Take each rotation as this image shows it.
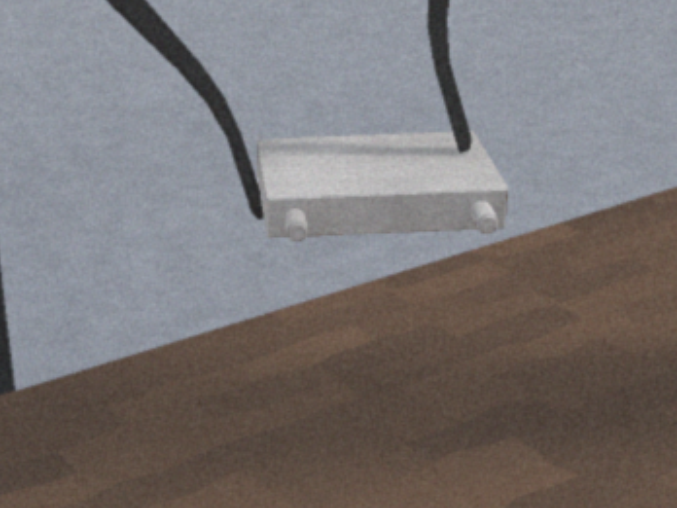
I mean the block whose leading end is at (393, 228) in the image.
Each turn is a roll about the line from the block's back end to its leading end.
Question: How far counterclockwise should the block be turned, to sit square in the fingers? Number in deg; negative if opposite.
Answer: 16.7
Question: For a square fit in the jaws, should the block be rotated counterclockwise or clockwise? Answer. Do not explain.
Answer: counterclockwise
